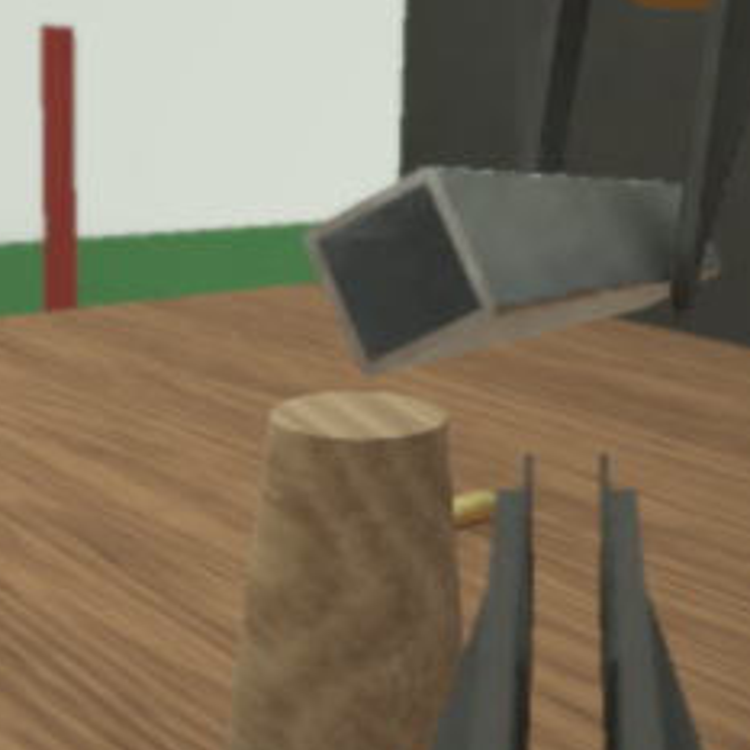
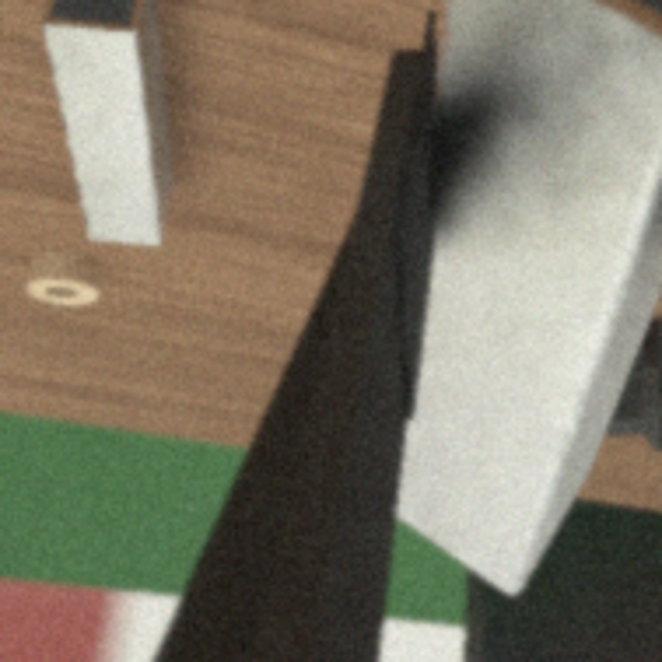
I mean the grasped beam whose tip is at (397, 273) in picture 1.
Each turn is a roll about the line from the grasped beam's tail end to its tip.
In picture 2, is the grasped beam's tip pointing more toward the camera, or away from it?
away
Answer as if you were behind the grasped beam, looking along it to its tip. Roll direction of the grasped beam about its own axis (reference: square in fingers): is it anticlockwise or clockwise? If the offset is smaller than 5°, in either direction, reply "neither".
clockwise
